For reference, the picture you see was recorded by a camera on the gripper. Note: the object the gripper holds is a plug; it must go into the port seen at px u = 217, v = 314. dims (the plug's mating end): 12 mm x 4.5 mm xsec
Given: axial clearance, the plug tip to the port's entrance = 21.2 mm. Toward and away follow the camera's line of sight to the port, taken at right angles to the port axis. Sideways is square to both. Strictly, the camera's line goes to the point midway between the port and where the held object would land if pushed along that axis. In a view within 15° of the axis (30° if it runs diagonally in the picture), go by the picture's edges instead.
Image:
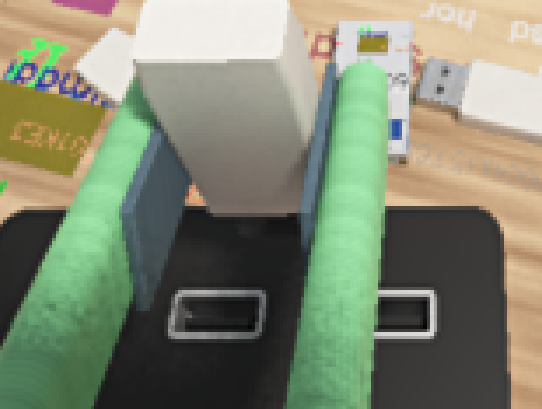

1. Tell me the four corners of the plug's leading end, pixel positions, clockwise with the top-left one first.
[246, 202], [332, 201], [329, 235], [241, 236]
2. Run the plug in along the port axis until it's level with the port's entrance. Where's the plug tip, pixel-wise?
[304, 268]
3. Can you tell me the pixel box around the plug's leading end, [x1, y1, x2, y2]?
[241, 201, 332, 236]
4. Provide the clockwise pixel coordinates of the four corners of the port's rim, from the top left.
[179, 295], [261, 295], [256, 332], [172, 332]
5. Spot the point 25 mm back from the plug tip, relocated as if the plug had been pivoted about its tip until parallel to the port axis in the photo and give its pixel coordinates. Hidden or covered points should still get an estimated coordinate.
[259, 141]
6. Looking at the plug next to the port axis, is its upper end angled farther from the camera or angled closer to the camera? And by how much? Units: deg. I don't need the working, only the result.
0°
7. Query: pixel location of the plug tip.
[287, 218]
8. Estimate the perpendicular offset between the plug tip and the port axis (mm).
13.9
